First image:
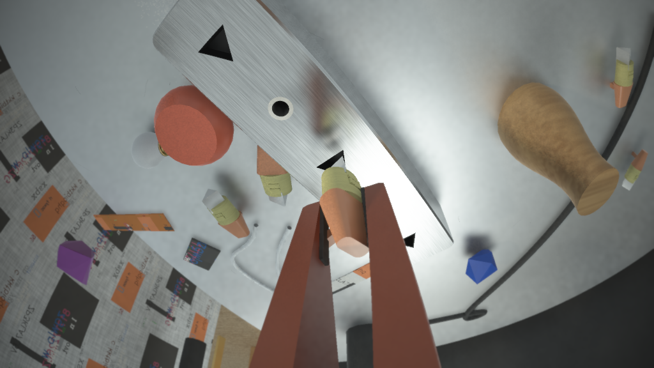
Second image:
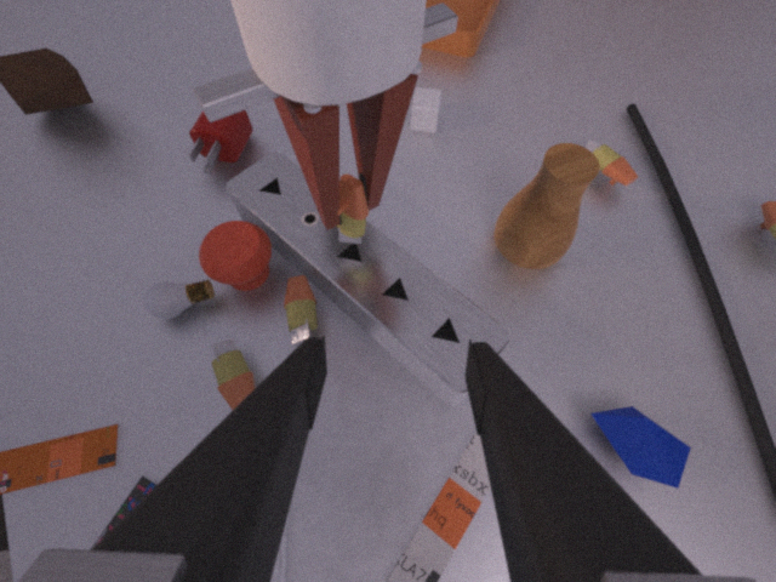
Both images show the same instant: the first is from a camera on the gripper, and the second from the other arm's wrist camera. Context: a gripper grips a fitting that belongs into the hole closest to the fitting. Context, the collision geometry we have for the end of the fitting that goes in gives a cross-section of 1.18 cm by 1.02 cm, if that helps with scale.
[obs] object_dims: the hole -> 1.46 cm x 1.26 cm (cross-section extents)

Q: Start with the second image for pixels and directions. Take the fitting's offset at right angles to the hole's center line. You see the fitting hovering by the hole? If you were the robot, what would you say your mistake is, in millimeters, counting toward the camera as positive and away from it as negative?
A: -4 mm
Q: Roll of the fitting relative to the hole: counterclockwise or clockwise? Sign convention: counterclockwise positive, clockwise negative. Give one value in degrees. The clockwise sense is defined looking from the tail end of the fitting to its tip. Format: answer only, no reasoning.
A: +8
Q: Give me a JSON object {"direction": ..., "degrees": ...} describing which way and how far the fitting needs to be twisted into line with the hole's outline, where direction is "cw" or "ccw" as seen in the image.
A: {"direction": "cw", "degrees": 8}
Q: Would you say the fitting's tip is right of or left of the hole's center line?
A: Right
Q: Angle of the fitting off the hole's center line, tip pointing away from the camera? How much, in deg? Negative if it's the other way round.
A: -5
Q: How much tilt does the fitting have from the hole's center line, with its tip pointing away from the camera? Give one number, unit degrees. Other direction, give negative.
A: -5
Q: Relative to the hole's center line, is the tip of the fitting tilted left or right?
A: Left
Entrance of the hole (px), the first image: (335, 165)
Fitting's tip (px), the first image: (338, 170)
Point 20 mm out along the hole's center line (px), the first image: (335, 196)
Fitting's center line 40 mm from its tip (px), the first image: (353, 247)
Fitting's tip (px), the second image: (350, 238)
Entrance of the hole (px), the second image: (351, 253)
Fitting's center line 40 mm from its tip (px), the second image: (351, 180)
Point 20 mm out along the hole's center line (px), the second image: (348, 231)
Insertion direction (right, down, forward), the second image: [0.00, 0.45, 0.89]
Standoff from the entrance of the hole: 9 mm
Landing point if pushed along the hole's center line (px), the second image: (352, 247)
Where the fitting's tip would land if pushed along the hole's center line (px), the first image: (337, 157)
